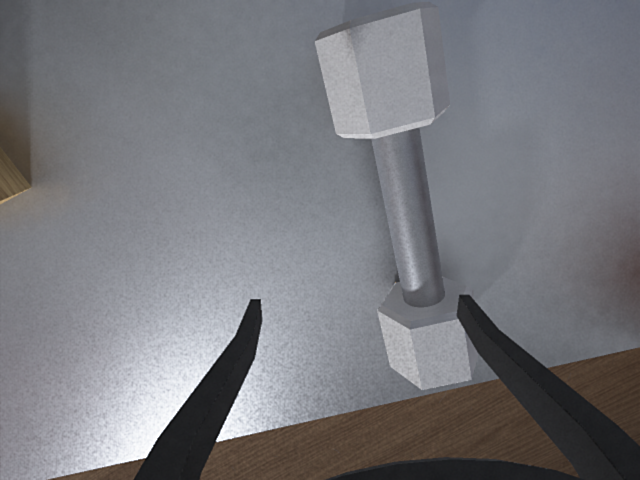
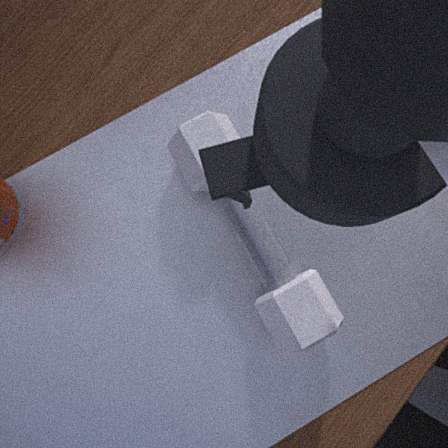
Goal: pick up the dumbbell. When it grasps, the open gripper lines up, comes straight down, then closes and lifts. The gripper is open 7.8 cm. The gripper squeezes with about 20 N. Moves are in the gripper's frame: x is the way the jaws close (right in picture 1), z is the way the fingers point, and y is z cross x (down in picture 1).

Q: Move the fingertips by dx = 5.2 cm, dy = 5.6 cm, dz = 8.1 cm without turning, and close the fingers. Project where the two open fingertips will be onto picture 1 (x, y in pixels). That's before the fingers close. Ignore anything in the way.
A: [365, 314] and [488, 311]

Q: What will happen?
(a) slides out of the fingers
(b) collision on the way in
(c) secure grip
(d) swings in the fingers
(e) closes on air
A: d

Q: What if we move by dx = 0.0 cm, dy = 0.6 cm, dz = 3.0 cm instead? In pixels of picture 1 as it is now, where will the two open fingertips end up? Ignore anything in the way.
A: [269, 287] and [435, 283]

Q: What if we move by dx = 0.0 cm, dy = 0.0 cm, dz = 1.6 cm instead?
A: [265, 289] and [445, 285]

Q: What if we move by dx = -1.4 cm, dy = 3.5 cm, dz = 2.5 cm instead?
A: [243, 344] and [404, 340]

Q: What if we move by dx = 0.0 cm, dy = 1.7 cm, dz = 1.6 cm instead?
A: [268, 323] and [442, 319]
